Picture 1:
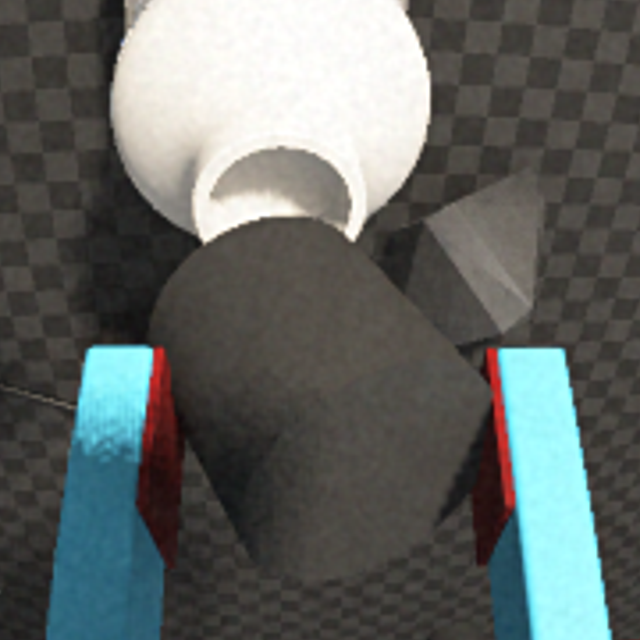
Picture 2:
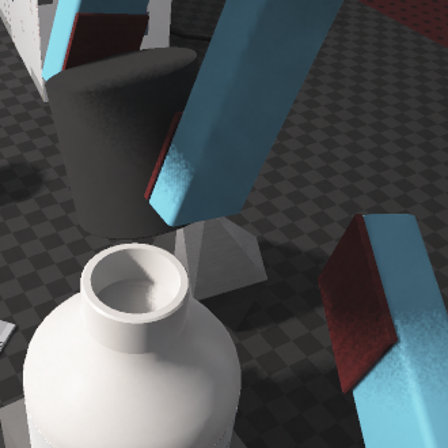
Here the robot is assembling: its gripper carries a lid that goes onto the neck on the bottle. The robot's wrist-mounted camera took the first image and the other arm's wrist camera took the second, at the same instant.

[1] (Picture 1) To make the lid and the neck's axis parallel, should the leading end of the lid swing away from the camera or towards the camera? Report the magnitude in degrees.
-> towards, 2°
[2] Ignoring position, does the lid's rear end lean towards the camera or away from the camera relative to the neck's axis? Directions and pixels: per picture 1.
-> towards
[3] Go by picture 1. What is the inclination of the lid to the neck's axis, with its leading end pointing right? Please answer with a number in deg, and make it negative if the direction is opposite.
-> -20
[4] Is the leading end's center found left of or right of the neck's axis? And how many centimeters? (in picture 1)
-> left, 0.32 cm
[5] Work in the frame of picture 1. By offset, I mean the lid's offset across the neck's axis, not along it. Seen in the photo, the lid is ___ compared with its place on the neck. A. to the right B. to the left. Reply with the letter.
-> B
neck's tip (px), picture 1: [279, 210]
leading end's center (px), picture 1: [262, 320]
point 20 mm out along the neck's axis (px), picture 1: [288, 302]
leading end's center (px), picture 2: [148, 206]
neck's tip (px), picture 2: [135, 279]
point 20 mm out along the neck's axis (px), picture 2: [138, 208]
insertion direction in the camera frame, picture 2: [-0.03, 0.76, 0.65]
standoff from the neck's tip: 2.27 cm
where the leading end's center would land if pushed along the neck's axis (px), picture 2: [144, 288]
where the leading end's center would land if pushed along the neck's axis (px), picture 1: [256, 213]
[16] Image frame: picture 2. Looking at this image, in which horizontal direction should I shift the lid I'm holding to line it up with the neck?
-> To the left.
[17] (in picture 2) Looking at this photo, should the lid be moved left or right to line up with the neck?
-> It should be moved left.
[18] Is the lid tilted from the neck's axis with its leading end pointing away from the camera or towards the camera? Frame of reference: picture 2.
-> towards
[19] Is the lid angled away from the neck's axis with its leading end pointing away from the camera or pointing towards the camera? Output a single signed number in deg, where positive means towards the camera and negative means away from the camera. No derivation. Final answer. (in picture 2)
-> 16
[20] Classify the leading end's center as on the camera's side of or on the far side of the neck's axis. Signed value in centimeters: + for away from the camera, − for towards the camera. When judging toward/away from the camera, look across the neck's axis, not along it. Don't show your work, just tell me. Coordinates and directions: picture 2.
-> -0.25
